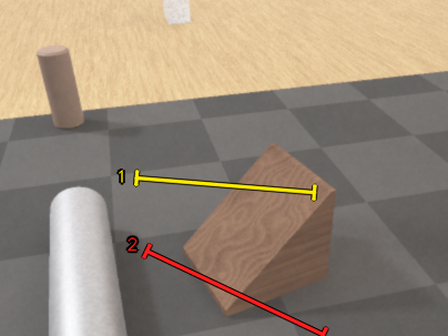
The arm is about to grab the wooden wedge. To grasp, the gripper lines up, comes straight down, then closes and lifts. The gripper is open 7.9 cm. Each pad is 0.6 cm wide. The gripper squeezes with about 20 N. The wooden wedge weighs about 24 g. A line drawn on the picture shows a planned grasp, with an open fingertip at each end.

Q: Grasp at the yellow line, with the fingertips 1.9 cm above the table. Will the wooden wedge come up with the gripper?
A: No.
